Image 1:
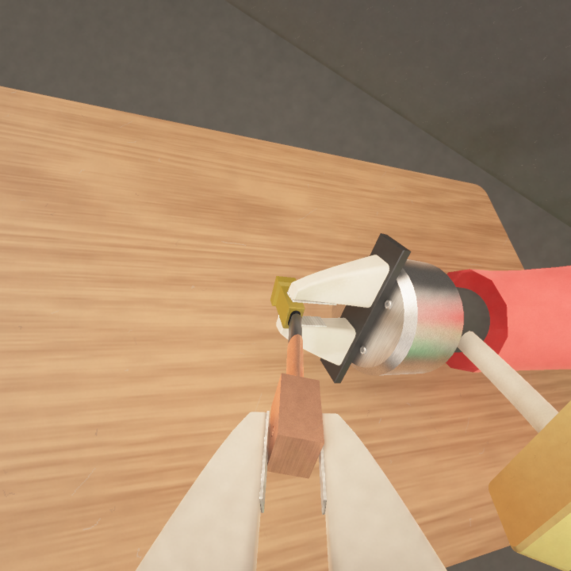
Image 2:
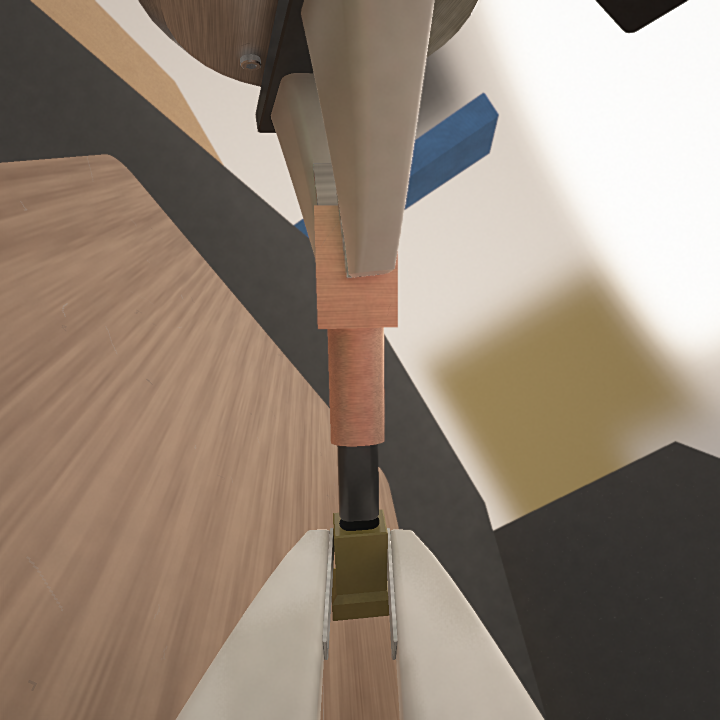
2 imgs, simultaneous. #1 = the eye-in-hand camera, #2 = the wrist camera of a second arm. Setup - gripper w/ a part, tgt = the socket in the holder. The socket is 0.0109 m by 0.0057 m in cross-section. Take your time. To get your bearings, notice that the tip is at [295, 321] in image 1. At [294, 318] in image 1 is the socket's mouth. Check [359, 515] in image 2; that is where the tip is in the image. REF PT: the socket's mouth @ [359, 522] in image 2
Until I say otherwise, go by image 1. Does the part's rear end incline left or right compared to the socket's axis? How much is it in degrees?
11.9° left

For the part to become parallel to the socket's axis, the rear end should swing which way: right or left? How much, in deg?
11.9° right

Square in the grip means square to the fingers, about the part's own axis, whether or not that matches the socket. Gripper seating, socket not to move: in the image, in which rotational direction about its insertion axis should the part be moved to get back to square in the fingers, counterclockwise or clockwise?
Counterclockwise

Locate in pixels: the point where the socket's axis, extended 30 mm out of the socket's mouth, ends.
[309, 358]

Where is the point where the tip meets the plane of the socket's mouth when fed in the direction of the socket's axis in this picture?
[294, 319]

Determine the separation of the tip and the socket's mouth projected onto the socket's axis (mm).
2.3

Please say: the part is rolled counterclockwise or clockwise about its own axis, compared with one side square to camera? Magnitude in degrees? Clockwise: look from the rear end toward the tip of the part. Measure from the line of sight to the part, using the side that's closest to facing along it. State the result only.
13.5° clockwise

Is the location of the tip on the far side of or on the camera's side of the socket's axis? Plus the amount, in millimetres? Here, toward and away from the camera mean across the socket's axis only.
0.1 mm to the far side

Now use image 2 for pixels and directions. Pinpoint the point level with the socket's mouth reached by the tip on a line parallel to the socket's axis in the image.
[359, 522]

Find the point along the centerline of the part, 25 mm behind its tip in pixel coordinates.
[357, 424]

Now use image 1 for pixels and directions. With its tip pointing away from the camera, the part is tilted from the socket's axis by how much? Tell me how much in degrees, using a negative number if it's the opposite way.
8.6

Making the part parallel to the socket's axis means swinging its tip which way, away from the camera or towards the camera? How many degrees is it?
8.6° towards

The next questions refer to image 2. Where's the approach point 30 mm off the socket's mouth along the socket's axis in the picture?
[357, 426]

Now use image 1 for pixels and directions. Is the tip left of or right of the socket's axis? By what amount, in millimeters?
0.0 mm

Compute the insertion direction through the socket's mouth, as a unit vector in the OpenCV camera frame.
[-0.21, -0.52, 0.83]

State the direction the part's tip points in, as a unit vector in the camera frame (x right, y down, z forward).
[0.03, -0.46, 0.89]

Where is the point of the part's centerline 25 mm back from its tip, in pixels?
[294, 352]
